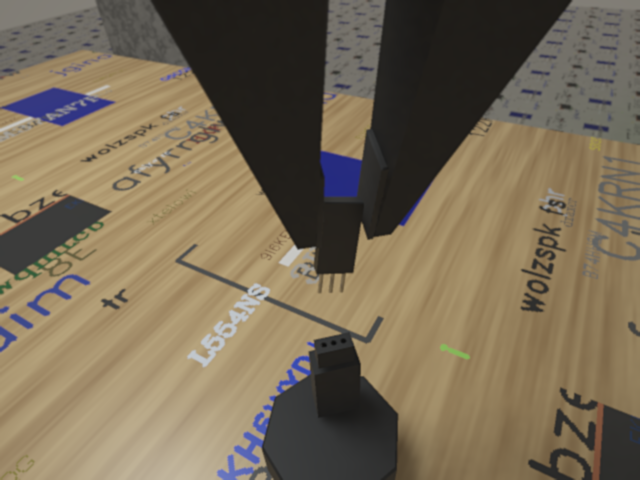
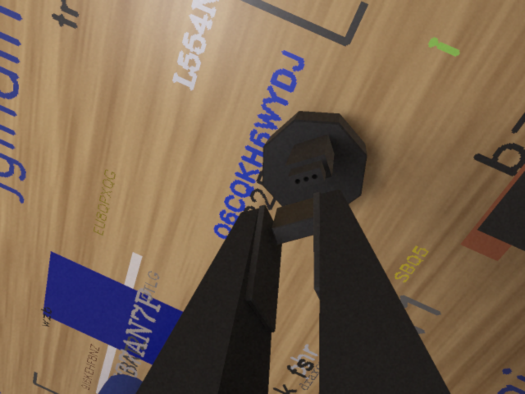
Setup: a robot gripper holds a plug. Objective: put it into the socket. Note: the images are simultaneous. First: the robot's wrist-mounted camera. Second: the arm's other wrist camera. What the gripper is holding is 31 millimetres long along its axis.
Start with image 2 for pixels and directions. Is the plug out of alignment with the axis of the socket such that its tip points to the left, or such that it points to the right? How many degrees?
3 degrees left

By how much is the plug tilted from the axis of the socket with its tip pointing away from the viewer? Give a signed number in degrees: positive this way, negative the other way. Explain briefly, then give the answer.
Tip at (296, 204)
30 mm back along its center line: (296, 229)
If it were straight, that would be at (283, 254)
The difference has a component of 25.0 px toward the viewer
At about 3.35 px/mm, that's 25.0 / 3.35 = 7.5 mm
Its rear end leans asin(7.5 / 30) = 14° that way, so its tip points away from the viewer
Answer: +14

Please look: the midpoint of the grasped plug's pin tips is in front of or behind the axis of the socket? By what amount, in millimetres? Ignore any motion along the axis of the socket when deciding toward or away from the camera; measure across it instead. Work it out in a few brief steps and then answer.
Image 2: tip at (296, 204), socket at (306, 179)
Image 1: tip at (330, 291), socket at (333, 342)
Let g be the gap along the axis, d the offset away from image 2's camera, and s the offset to the right in image 2
s ≈ -0.9 mm
In image 2 it looks 8.6 mm out along the axis: 0.38 g + 0.92 d + 0.01 s = 8.6
In image 1 it looks 15.4 mm out along the axis: 0.59 g - 0.76 d - 0.27 s = 15.4
Solving: g = 24.6 mm, d = -0.8 mm
Answer: 0.8 mm in front
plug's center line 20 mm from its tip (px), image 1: (337, 234)
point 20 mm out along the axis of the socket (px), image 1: (332, 304)
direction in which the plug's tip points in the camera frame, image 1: [-0.10, 0.88, 0.46]
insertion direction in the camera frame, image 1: [0.04, 0.76, 0.65]
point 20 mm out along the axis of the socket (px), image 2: (300, 200)
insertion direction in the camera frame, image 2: [0.20, -0.41, 0.89]
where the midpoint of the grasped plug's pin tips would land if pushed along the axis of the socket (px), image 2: (304, 176)
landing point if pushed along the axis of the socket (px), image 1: (332, 340)
